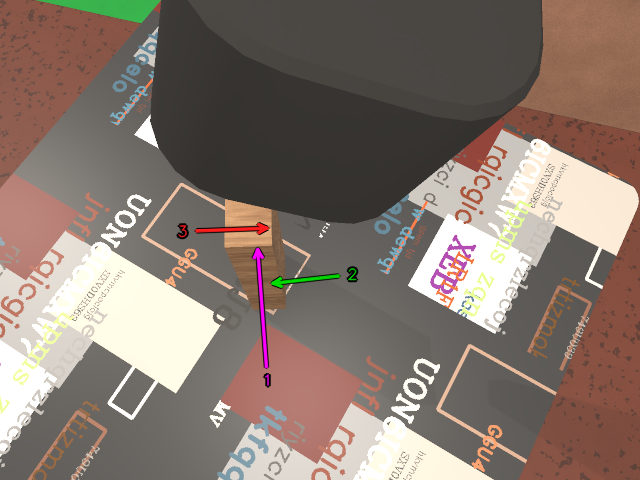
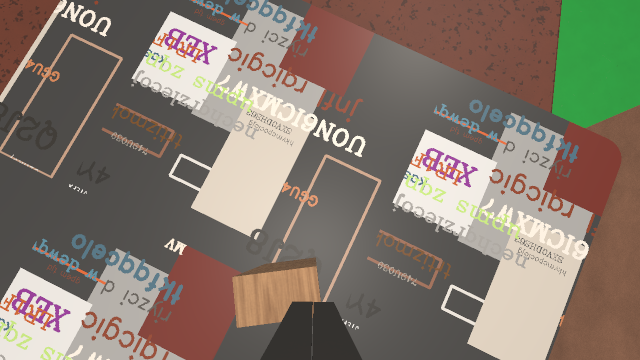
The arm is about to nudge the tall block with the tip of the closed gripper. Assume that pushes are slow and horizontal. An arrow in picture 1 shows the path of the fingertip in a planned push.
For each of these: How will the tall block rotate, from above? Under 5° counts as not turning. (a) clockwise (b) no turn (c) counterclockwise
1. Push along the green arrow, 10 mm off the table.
a
